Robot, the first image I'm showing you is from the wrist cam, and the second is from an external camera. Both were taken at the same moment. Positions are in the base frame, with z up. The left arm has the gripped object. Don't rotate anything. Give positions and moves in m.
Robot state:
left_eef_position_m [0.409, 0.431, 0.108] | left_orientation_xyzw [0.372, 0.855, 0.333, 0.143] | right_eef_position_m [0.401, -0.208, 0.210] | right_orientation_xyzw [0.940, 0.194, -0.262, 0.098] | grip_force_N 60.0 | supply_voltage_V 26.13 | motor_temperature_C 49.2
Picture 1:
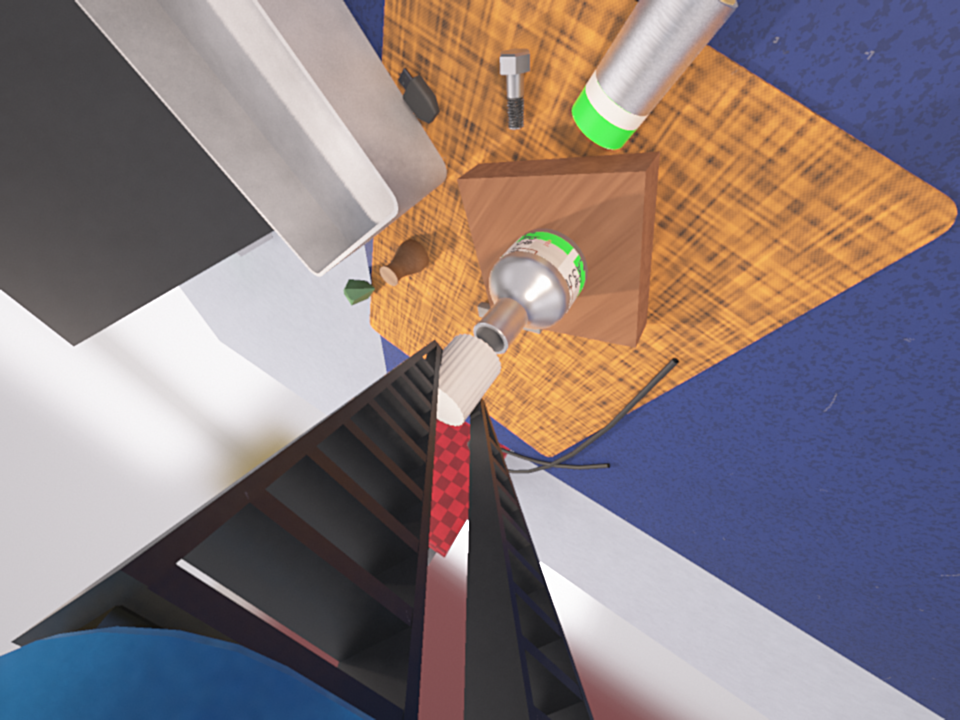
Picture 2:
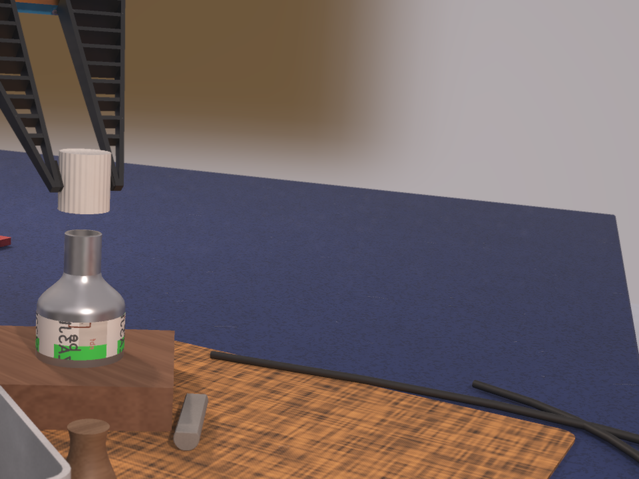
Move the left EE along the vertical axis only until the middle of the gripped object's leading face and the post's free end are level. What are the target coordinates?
[0.409, 0.431, 0.096]
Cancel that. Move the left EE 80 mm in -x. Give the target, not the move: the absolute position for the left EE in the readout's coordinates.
[0.329, 0.431, 0.108]
